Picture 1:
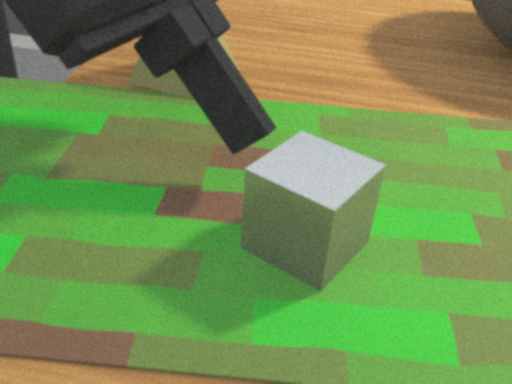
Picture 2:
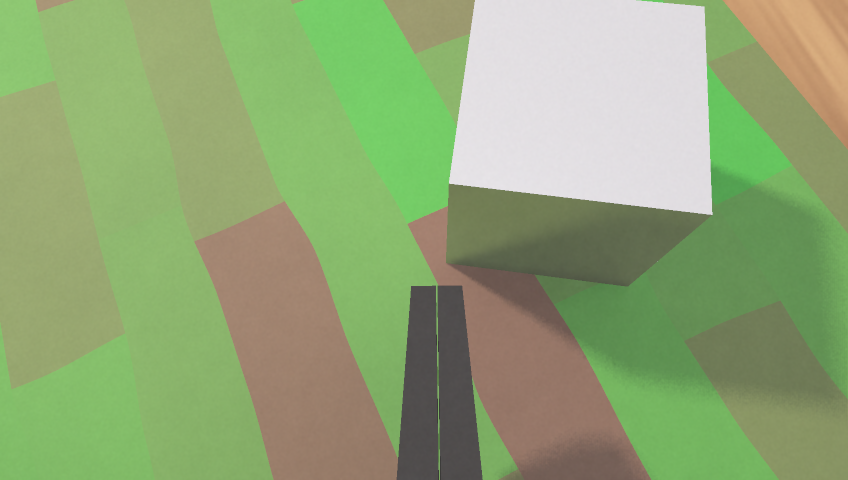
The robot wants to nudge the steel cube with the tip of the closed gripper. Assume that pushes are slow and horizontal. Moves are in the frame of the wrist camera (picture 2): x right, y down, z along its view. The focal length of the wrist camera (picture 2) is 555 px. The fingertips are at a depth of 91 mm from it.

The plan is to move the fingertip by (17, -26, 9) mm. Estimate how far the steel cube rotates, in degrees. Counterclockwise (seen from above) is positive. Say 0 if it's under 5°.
0

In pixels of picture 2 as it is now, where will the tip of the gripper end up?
(530, 194)

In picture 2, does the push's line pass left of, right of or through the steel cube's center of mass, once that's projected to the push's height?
Through it

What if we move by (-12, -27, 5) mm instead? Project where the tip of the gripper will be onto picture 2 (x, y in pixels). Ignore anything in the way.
(366, 186)
